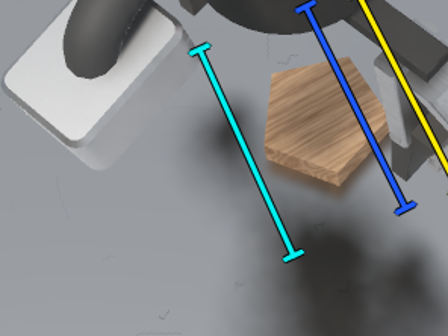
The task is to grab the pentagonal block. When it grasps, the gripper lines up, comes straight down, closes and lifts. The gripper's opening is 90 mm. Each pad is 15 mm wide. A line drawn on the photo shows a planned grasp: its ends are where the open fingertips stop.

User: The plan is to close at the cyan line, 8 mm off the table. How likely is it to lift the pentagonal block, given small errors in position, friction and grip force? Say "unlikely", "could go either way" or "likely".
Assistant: unlikely
